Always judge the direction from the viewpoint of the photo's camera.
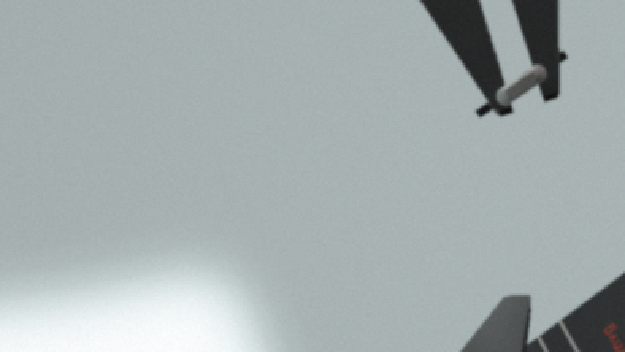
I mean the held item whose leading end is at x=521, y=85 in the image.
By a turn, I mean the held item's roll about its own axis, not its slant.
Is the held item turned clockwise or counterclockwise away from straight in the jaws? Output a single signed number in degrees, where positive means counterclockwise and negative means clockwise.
16

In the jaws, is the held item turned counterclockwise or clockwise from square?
counterclockwise
